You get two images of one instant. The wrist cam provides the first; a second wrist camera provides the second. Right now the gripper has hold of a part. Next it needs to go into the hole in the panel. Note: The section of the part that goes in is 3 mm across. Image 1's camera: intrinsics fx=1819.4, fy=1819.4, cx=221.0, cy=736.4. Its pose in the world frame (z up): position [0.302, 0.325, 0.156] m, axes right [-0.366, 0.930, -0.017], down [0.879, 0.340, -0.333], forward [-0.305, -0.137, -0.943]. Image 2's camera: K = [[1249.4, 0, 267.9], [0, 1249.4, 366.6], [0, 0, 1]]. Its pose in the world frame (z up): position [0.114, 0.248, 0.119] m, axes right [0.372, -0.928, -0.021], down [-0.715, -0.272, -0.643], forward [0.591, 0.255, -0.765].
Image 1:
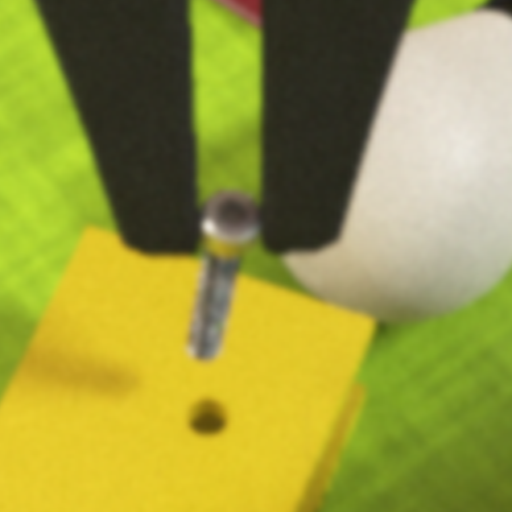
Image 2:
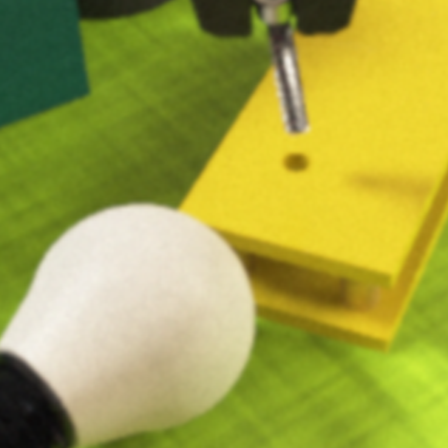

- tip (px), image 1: [203, 347]
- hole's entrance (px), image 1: [207, 417]
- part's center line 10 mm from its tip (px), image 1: [217, 280]
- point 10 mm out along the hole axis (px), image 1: [204, 357]
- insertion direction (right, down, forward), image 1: [0.02, 0.33, 0.94]
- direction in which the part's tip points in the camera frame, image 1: [-0.12, 0.33, 0.94]
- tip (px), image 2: [297, 127]
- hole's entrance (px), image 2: [296, 162]
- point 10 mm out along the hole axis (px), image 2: [296, 98]
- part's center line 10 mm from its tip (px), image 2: [285, 60]
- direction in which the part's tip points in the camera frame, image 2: [0.16, 0.64, 0.75]
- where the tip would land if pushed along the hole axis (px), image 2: [297, 175]
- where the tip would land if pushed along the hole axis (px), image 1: [205, 392]

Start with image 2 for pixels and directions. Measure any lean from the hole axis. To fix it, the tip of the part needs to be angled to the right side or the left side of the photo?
It needs to be angled to the left side.

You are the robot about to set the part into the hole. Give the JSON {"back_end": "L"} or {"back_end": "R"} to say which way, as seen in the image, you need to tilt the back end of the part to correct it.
{"back_end": "R"}

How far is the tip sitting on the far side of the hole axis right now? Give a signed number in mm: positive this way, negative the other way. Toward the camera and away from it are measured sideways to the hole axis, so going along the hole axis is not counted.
-2.5

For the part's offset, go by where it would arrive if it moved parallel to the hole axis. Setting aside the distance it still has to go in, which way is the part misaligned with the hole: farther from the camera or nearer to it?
Nearer

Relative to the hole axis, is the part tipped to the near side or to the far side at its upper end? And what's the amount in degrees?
0 deg

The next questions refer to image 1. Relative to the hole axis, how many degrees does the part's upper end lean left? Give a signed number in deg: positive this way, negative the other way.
-8
